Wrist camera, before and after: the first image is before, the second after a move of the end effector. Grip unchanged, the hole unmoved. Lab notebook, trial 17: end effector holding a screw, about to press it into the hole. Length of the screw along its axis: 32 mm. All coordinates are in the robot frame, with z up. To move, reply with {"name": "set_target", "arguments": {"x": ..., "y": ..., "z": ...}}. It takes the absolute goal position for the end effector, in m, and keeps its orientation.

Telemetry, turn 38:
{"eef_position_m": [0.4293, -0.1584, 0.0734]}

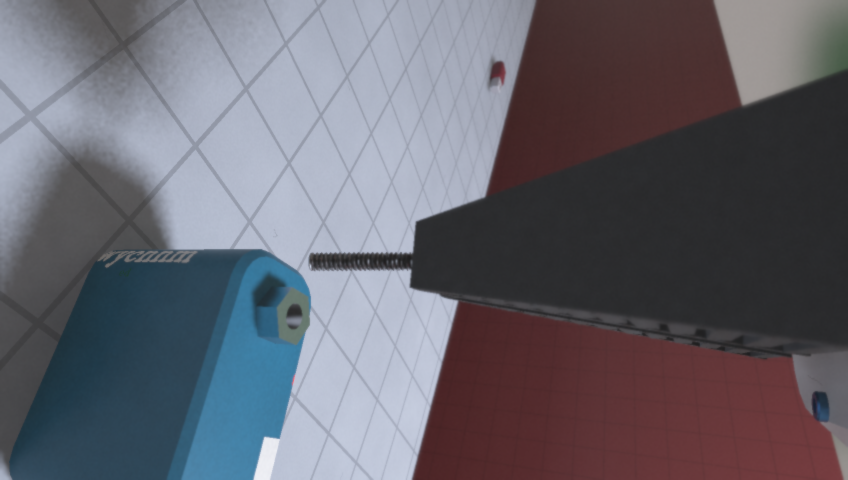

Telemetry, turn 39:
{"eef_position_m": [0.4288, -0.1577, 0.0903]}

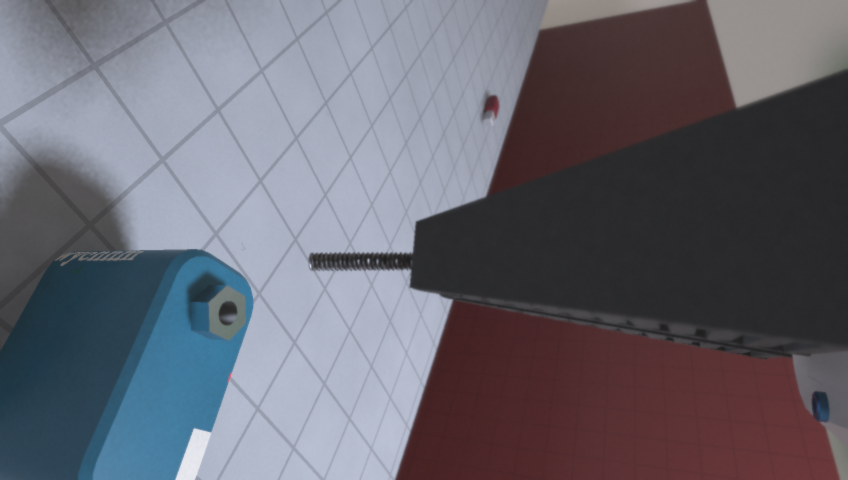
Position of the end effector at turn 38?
[0.4293, -0.1584, 0.0734]
